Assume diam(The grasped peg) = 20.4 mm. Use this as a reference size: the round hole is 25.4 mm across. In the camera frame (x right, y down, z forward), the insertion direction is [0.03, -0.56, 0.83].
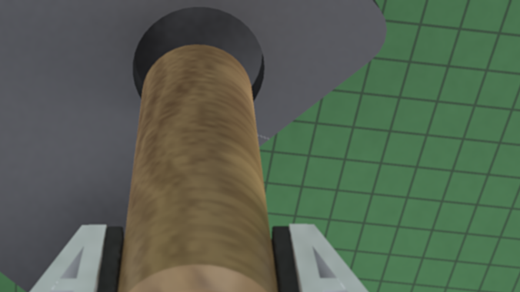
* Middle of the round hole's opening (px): [198, 70]
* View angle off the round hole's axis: 24°

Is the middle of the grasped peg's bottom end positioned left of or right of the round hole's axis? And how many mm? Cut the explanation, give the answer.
0 mm
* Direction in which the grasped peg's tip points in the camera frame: [0.03, -0.56, 0.83]
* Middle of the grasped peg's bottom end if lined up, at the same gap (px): [198, 83]
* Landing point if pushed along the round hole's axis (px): [196, 79]

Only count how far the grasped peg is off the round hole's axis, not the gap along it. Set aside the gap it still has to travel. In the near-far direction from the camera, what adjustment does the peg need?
Move it nearer the camera.

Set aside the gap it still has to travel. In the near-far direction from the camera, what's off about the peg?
It's too far from the camera.
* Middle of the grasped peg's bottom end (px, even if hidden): [196, 91]
